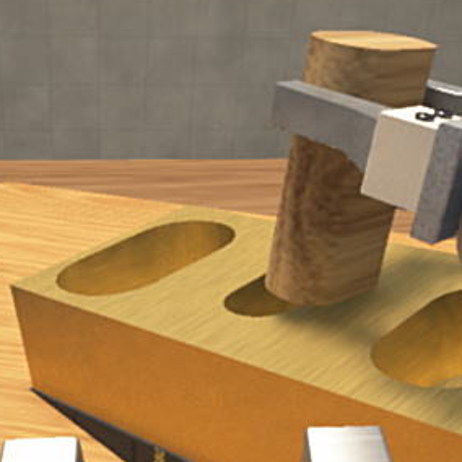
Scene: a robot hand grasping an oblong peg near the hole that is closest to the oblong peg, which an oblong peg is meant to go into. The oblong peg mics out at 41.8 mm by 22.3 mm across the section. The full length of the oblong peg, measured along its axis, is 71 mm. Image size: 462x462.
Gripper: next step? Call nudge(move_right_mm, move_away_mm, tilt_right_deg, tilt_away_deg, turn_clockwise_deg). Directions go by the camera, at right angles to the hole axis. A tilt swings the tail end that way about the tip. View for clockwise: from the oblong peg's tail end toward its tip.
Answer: nudge(-12.2, 8.1, -14, 0, -1)

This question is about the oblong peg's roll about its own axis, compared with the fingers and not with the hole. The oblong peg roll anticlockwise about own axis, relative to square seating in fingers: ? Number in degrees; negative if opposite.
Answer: -1
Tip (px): (322, 282)
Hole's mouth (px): (282, 287)
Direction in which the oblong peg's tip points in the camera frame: [-0.13, 0.89, 0.43]
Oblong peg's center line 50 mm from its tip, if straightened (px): (312, 116)
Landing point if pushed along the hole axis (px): (323, 295)
